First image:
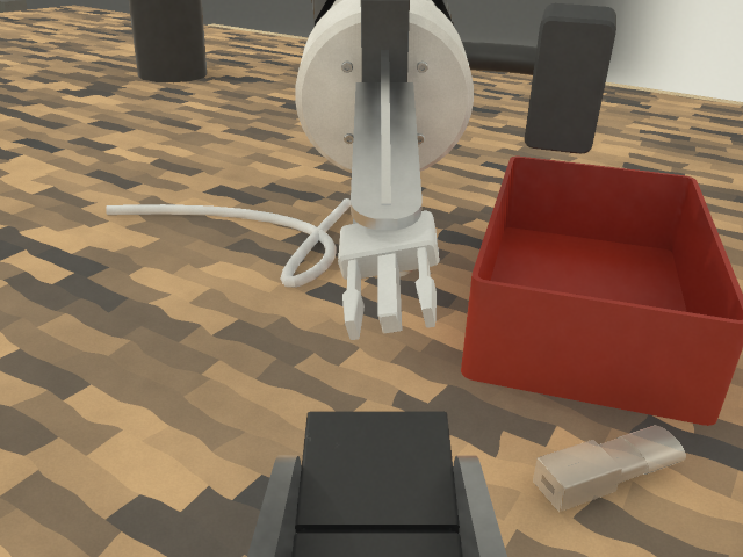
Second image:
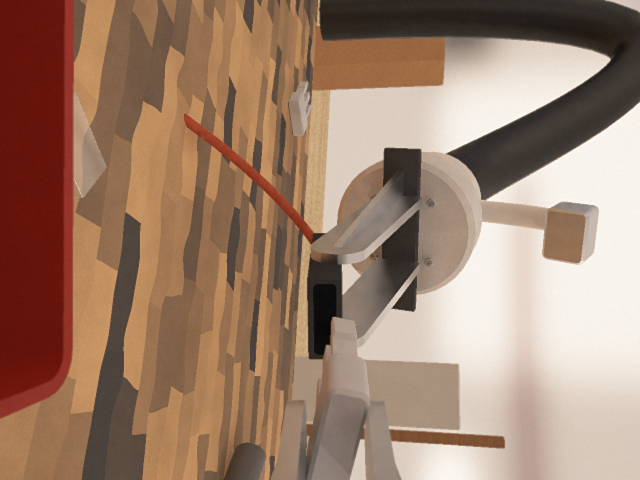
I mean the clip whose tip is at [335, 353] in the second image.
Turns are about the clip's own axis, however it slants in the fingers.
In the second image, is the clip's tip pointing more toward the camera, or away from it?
Away
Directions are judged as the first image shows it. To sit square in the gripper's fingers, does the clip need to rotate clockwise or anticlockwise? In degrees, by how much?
12 degrees clockwise
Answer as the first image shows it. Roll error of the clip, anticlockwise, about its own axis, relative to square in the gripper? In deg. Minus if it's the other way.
12
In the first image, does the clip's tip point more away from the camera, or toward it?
Toward
